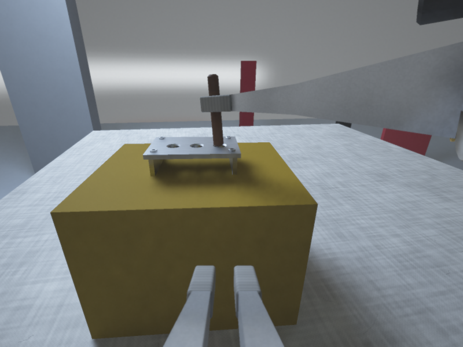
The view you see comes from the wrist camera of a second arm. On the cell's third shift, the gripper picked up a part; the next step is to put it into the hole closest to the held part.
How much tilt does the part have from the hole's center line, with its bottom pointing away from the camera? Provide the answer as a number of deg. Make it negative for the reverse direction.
-6
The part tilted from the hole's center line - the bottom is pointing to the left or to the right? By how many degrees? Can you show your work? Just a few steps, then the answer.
Bottom at [218, 145]
30 mm back along its center line: [214, 100]
If it were straight, that would be at [218, 100]
The difference has a component of 3.5 px to the left
At about 1.55 px/mm, that's 3.5 / 1.55 = 2.3 mm
Its tail end leans asin(2.3 / 30) = 4° that way, so its bottom points to the right
Answer: Right, 4°
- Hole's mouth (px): [219, 145]
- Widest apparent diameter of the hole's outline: 11 px
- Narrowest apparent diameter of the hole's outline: 3 px
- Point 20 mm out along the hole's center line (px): [219, 116]
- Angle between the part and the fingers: 90°
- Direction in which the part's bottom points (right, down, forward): [0.07, 0.95, 0.30]
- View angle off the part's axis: 79°
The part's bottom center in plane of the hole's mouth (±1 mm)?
Yes
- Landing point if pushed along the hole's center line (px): [218, 146]
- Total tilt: 8°
